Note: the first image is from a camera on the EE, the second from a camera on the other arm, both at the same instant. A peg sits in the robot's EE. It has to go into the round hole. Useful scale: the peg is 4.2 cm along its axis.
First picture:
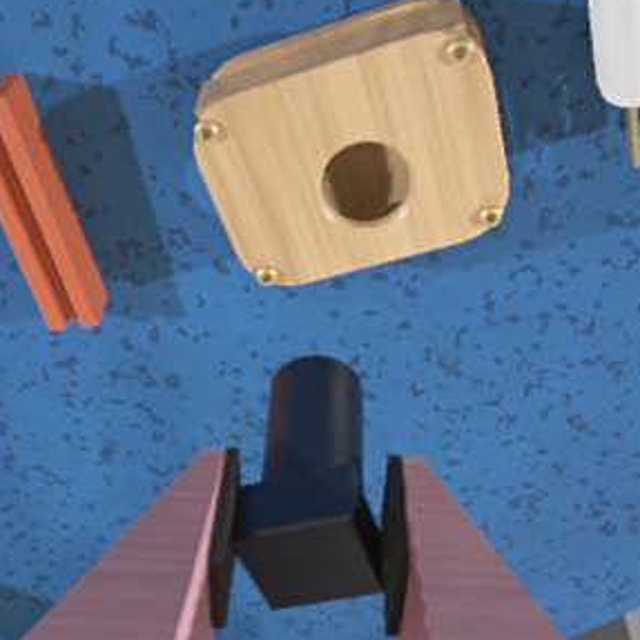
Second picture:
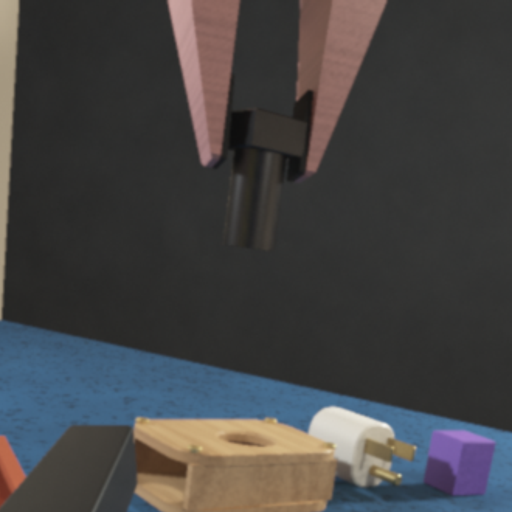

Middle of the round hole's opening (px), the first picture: (365, 188)
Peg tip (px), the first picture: (316, 392)
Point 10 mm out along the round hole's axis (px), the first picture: (366, 210)
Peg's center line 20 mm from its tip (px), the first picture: (313, 467)
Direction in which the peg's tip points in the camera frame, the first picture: [0.03, -0.74, 0.67]
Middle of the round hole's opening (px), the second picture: (246, 438)
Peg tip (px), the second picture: (248, 247)
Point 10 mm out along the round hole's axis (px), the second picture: (250, 411)
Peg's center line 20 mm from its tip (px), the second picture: (256, 186)
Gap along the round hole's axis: 68 mm
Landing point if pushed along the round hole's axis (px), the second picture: (224, 440)
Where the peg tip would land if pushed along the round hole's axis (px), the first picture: (324, 209)
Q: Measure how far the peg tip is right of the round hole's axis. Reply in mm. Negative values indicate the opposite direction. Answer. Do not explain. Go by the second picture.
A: -8
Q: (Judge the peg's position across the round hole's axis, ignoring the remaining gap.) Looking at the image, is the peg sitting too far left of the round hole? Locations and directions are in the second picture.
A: Yes
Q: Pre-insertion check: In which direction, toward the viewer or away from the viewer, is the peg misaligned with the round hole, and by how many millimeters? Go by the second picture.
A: Toward the viewer, 8 mm
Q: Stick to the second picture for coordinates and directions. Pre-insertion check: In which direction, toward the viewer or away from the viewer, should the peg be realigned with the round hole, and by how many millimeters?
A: Away from the viewer, 8 mm
